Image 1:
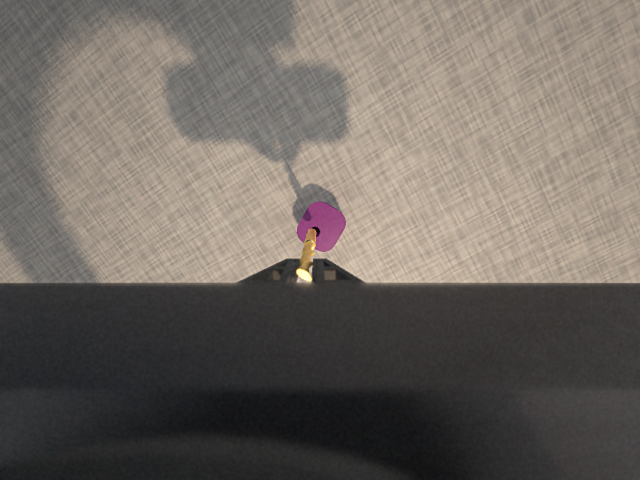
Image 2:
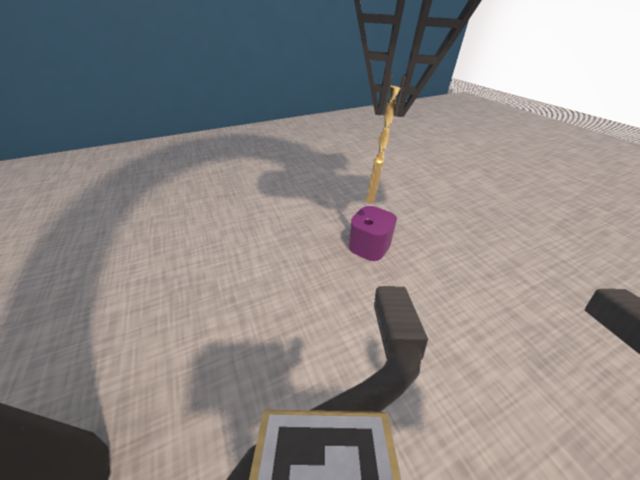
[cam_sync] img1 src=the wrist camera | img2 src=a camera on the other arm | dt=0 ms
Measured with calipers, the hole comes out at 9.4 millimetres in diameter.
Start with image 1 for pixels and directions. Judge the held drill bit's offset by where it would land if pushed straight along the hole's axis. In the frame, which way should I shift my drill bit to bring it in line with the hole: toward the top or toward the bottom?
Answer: bottom

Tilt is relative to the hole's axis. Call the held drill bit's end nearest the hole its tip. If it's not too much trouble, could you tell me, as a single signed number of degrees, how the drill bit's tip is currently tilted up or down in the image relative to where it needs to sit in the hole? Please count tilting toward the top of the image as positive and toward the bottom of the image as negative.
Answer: +3°

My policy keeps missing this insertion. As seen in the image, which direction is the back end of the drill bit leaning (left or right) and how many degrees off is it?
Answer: Right, 3 degrees
